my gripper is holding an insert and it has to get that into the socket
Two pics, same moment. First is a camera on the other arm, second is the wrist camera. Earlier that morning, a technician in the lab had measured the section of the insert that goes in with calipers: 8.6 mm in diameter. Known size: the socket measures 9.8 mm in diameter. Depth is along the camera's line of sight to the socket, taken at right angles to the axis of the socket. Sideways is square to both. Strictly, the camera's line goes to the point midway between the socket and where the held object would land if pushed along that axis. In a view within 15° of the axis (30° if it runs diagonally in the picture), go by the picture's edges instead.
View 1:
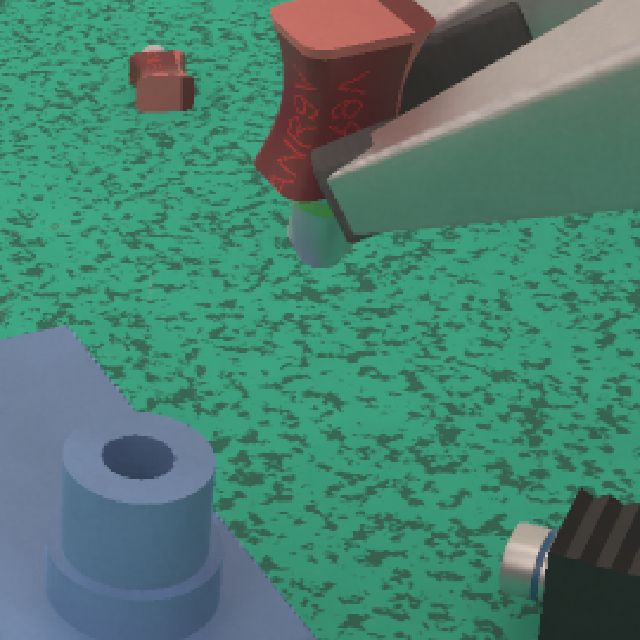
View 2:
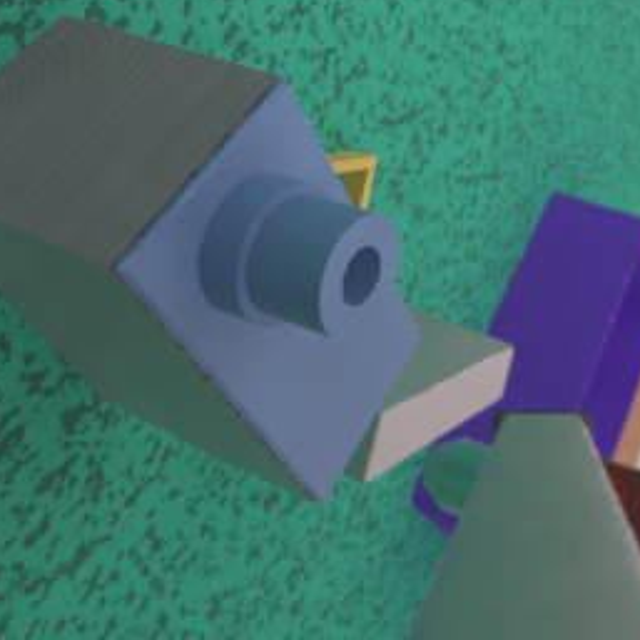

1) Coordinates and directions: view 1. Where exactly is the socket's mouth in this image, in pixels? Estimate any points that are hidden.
(138, 456)

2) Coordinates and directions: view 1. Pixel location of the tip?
(319, 255)

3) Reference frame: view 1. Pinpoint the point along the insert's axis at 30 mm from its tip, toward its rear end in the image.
(346, 55)

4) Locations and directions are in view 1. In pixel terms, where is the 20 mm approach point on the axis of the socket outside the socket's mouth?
(144, 333)

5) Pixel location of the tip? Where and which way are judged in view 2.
(435, 466)

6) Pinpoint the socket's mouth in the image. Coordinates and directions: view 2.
(362, 276)

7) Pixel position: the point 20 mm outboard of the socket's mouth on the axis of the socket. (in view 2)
(468, 310)

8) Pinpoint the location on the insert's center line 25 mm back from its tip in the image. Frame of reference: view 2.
(613, 529)

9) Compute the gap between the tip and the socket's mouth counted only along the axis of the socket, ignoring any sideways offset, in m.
0.028 m

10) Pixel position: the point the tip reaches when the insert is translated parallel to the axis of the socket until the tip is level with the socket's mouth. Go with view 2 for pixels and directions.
(268, 396)

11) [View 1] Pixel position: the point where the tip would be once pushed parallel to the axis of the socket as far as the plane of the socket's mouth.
(300, 432)

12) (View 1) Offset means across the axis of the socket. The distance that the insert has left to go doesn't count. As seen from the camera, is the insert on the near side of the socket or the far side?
far

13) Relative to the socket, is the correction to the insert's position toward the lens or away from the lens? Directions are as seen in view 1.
Toward the lens

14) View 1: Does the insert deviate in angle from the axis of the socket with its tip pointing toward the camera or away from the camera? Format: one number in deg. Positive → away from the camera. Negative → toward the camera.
4.6

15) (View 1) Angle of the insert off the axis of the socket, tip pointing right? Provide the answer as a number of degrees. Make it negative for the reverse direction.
-1.4

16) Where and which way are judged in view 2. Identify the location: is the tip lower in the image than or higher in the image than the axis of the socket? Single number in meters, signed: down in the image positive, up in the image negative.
0.021

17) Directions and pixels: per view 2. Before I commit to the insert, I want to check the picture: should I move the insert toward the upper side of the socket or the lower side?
Move it toward the upper side in the picture.
